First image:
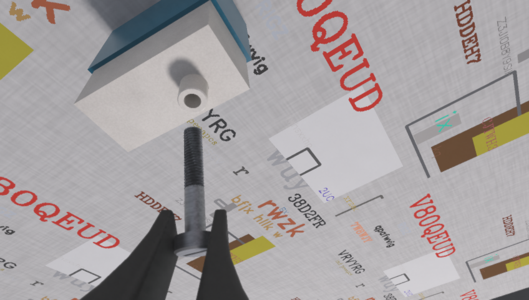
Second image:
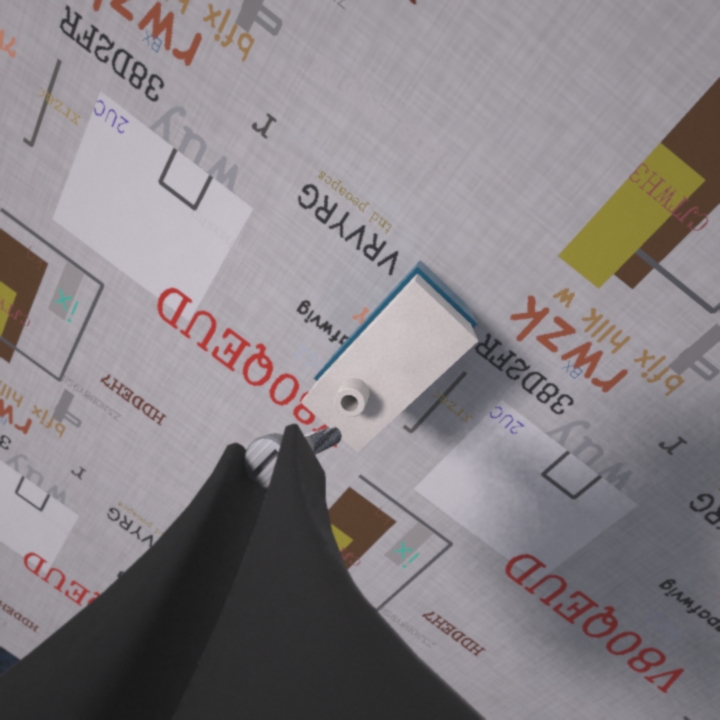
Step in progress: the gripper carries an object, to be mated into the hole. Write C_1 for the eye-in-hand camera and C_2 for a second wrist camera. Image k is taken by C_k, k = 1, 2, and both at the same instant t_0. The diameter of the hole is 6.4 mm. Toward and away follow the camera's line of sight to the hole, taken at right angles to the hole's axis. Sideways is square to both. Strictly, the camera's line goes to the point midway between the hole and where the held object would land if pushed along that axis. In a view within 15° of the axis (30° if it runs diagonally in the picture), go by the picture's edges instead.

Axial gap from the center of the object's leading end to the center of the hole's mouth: 21 mm

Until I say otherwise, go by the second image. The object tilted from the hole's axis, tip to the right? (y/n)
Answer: Yes
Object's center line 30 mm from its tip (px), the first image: (195, 221)
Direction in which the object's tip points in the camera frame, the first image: [-0.12, -0.87, 0.47]
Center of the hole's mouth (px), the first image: (192, 101)
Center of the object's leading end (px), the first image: (192, 131)
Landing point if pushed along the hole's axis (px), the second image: (346, 408)
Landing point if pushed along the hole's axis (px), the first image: (196, 97)
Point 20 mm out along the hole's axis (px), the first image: (188, 134)
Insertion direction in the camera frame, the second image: [0.17, -0.29, 0.94]
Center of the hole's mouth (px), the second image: (349, 403)

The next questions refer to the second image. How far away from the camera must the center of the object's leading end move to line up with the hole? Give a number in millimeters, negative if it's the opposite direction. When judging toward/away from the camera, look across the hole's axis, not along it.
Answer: -2

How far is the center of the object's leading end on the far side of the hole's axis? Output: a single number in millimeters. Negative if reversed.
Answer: 2
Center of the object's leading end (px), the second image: (333, 435)

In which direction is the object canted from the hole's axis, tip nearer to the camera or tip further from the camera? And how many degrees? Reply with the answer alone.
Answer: Further, 13°

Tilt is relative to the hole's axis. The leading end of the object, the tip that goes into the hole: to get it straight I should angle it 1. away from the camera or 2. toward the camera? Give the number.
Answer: 2
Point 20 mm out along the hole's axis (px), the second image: (336, 429)
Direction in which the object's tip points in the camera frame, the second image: [0.31, 0.03, 0.95]
